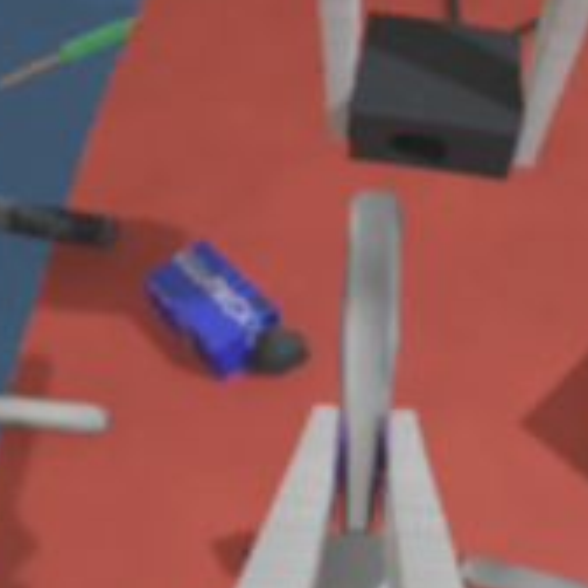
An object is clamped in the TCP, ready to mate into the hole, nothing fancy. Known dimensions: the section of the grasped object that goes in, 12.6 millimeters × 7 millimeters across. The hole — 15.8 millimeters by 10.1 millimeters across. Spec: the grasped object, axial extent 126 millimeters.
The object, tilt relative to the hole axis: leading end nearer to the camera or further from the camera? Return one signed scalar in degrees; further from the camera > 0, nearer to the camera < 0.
2

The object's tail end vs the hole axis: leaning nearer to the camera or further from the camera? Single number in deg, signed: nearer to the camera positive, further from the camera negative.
2

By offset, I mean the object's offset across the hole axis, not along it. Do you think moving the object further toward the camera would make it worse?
Yes

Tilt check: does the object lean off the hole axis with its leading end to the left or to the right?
left

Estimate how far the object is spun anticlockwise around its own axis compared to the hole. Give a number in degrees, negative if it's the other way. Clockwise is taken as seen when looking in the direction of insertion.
2

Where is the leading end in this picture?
(376, 194)

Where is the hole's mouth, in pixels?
(417, 148)

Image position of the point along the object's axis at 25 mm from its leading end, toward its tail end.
(372, 275)

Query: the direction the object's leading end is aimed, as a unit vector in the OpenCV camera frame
[0.07, -0.92, 0.40]

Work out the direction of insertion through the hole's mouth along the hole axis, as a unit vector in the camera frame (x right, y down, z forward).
[0.13, -0.92, 0.37]

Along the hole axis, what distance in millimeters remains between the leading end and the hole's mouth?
22 mm

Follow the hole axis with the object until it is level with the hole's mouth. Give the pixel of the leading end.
(385, 132)

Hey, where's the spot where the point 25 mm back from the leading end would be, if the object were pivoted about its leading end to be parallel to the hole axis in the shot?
(365, 277)
